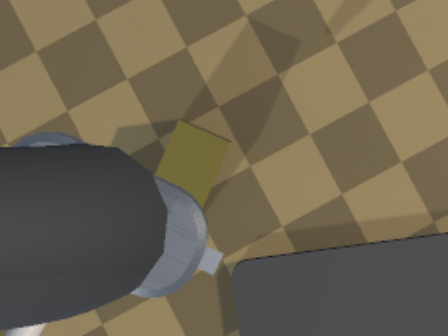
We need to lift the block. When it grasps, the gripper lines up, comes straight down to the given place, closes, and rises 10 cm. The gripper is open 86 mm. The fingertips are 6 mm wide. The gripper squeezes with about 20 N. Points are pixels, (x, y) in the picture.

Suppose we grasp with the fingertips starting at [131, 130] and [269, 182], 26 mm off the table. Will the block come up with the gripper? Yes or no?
Yes
